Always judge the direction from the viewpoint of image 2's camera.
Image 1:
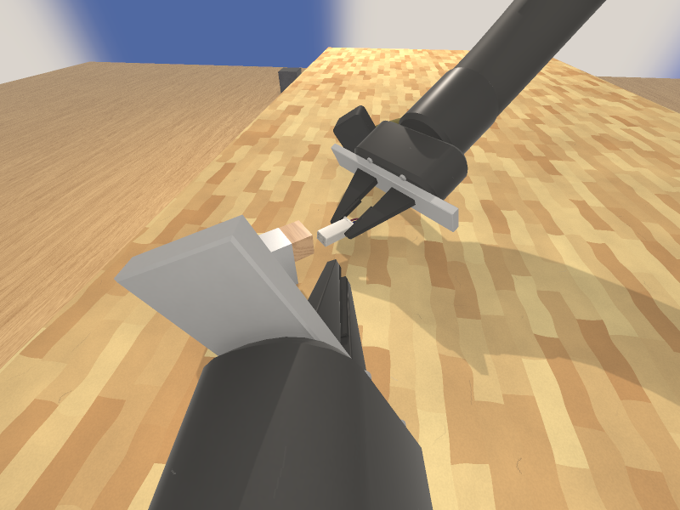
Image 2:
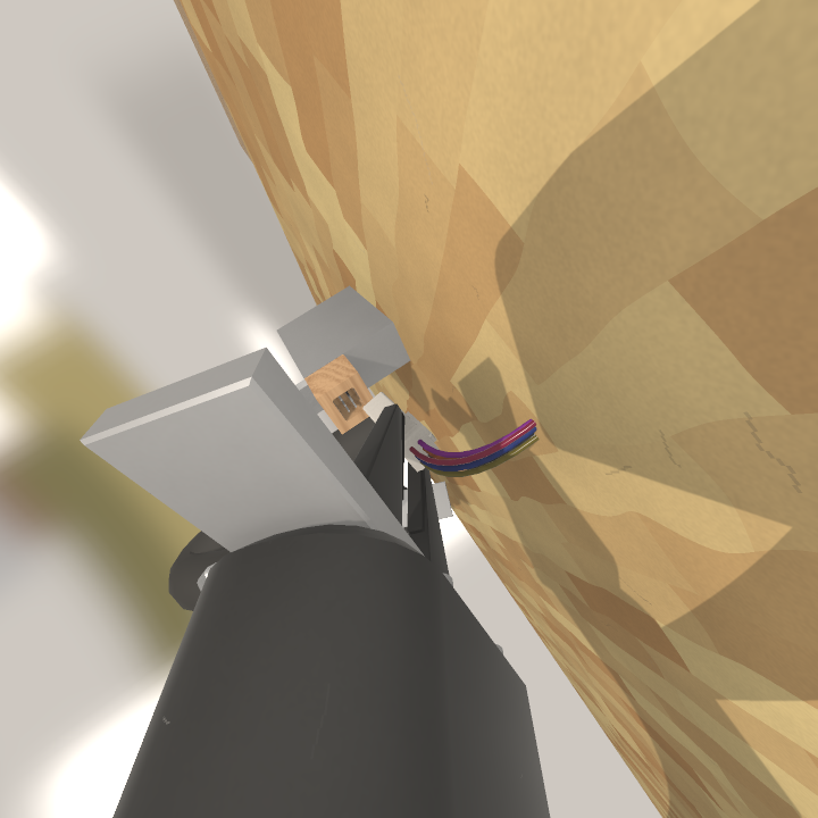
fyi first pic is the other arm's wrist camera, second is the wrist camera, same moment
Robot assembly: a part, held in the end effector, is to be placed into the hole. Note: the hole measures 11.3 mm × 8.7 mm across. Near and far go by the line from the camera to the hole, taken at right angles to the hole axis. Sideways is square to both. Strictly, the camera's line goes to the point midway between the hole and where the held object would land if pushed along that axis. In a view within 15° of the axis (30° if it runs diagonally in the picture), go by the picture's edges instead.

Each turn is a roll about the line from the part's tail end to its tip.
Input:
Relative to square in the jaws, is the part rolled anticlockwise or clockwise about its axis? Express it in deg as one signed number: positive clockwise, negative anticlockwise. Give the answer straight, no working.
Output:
-7
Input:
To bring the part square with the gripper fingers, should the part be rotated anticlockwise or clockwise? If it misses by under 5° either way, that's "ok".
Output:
clockwise
